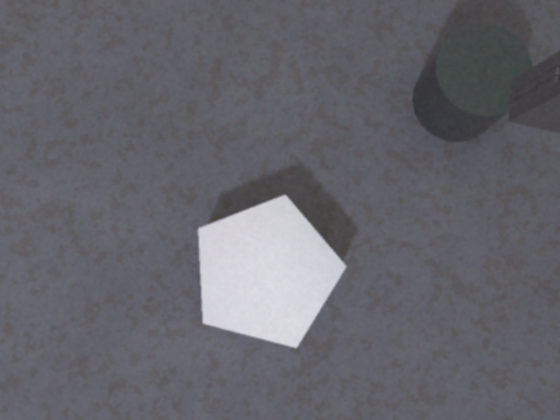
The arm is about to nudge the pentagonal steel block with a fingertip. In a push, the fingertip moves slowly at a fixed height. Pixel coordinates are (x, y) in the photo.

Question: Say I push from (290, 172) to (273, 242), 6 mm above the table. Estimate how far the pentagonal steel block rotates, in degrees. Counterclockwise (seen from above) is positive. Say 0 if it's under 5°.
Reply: 0
